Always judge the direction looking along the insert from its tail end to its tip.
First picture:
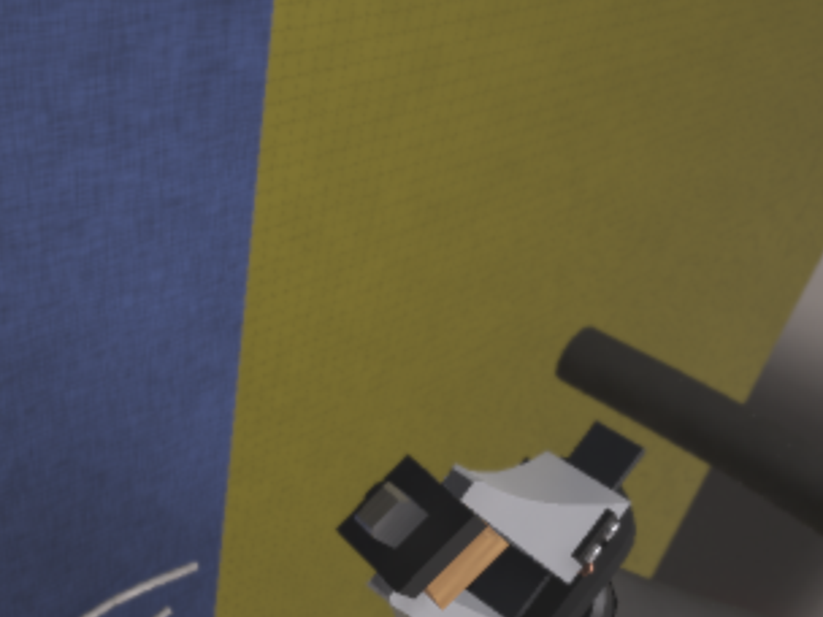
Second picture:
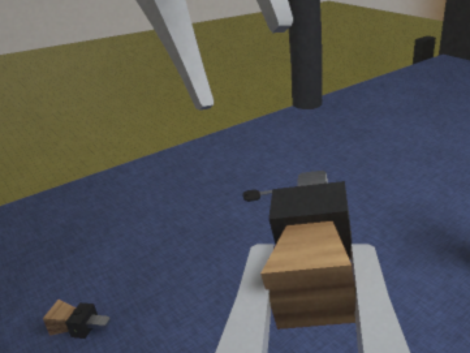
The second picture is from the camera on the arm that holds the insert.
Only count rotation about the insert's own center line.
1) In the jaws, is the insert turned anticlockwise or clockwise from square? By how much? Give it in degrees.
Anticlockwise, 8 degrees
